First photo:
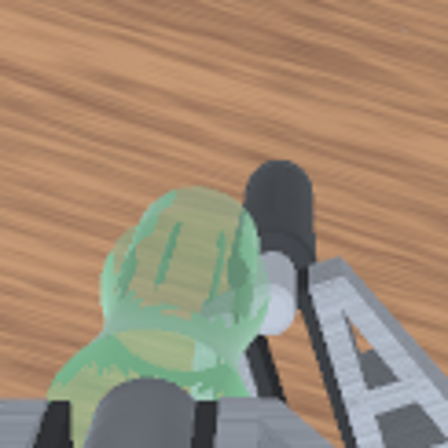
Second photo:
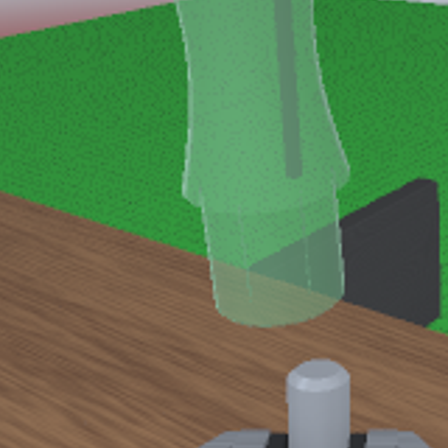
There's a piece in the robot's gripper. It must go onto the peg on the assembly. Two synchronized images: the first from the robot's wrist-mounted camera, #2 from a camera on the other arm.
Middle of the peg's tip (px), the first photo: (268, 311)
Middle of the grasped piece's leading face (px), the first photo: (196, 245)
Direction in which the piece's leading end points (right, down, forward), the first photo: [0.01, -0.15, 0.99]
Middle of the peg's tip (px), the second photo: (318, 369)
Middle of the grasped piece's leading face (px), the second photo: (280, 294)
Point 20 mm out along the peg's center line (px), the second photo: (314, 177)
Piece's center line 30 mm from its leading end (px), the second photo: (249, 32)
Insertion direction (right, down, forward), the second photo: [0.00, 0.98, 0.18]
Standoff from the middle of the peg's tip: 3.8 mm
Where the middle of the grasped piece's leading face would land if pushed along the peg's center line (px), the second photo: (281, 326)
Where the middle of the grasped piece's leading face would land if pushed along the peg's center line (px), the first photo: (199, 238)
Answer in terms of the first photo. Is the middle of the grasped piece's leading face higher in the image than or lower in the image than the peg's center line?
Higher
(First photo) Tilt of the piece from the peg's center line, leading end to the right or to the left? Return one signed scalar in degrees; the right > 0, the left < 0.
+1
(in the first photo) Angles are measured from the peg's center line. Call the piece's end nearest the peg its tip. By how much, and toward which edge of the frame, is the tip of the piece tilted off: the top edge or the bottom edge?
9° toward the top edge
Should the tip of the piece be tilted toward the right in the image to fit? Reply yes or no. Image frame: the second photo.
no
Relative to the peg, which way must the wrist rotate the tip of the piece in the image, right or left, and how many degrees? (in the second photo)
Left, 4 degrees
